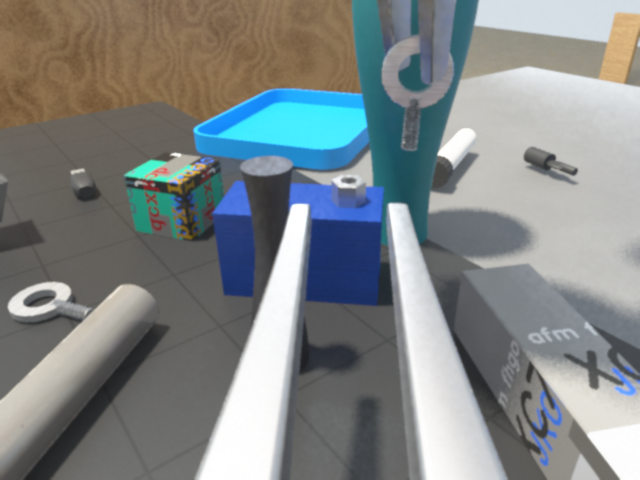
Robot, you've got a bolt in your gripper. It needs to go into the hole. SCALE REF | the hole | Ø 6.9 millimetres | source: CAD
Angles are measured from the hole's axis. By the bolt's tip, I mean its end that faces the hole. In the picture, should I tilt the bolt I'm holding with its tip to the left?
No
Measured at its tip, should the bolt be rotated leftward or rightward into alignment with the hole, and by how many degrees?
Rightward, 2°
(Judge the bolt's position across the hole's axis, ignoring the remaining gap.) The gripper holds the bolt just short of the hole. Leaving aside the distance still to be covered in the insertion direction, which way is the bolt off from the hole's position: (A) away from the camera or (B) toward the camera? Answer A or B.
B
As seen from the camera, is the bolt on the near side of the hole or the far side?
near
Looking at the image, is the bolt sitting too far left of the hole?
No
